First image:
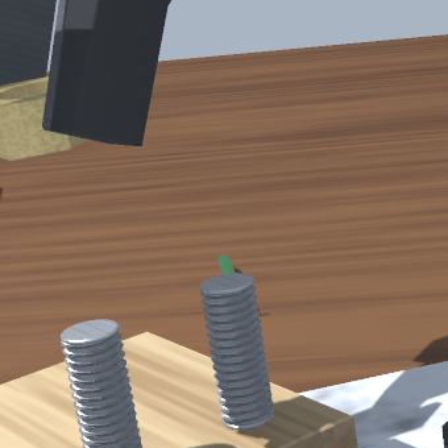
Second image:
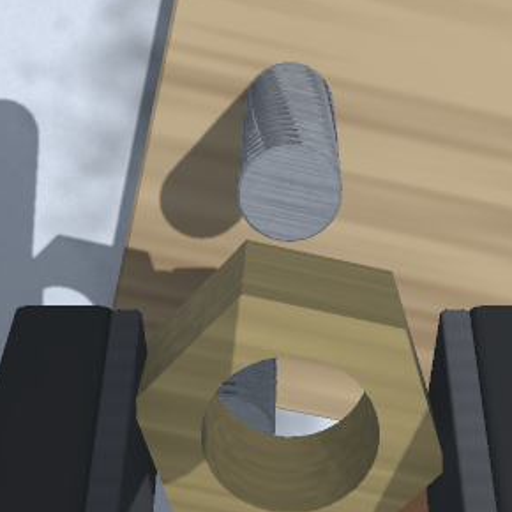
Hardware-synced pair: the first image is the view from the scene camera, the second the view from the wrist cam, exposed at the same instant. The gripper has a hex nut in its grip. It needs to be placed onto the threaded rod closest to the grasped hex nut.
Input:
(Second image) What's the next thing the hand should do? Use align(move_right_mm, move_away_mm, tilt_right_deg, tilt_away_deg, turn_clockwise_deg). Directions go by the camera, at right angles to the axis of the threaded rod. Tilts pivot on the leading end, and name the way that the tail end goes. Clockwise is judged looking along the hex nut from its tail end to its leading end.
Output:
align(-0.1, 2.0, 0, 4, 0)
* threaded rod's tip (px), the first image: (89, 329)
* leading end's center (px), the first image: (43, 142)
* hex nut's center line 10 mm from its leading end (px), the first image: (29, 91)
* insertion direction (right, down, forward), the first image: [0.10, 0.94, 0.32]
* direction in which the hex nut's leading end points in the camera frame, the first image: [0.14, 0.92, 0.37]
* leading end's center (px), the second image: (290, 366)
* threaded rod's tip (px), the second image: (289, 195)
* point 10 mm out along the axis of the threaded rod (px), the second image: (289, 233)
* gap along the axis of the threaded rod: 39 mm
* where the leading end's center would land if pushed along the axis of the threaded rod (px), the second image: (290, 178)
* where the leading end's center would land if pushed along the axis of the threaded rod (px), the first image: (81, 333)
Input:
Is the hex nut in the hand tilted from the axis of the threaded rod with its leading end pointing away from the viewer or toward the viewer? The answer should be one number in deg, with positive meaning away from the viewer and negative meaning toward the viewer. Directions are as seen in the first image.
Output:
+2
